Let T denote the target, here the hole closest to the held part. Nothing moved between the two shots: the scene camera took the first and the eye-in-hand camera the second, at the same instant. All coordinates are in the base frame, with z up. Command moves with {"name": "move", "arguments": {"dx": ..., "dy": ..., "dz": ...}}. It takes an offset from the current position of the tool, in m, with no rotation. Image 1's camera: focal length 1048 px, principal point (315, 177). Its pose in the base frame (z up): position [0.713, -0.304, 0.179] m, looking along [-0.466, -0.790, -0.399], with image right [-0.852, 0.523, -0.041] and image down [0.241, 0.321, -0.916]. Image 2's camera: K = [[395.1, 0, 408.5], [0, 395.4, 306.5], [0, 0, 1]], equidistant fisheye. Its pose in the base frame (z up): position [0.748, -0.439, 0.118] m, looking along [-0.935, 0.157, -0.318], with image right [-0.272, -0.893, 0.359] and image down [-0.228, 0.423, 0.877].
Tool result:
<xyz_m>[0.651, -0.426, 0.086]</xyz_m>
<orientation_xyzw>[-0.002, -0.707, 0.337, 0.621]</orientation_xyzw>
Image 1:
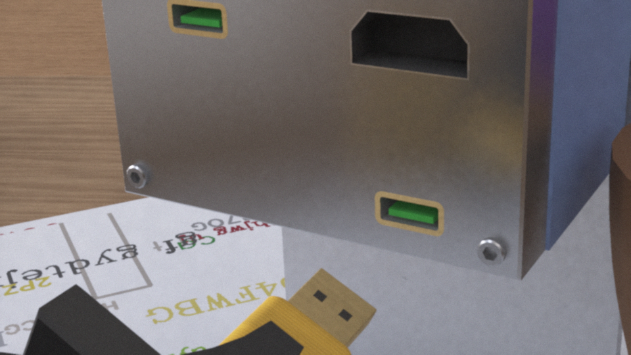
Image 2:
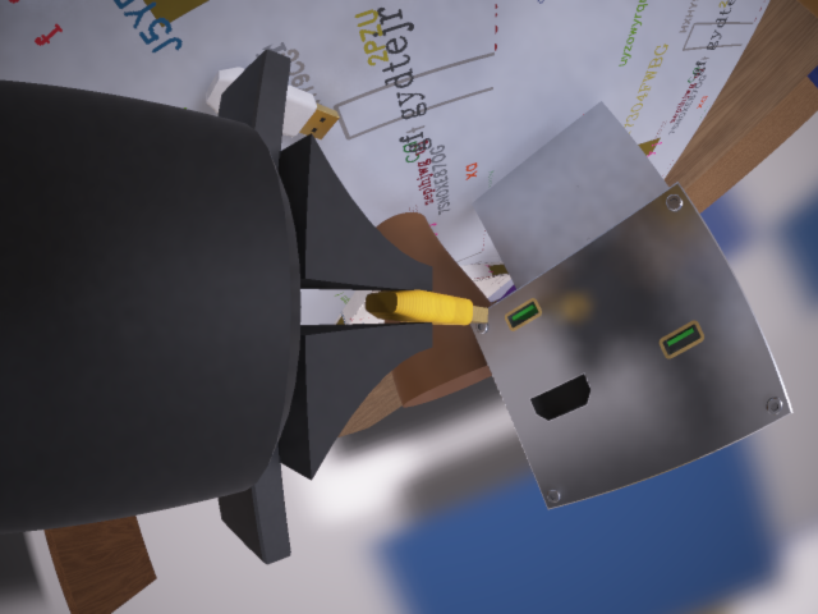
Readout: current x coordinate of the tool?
0.651 m

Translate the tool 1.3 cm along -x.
{"name": "move", "arguments": {"dx": -0.013, "dy": 0.000, "dz": 0.000}}

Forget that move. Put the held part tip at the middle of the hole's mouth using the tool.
{"name": "move", "arguments": {"dx": -0.026, "dy": -0.017, "dz": 0.002}}
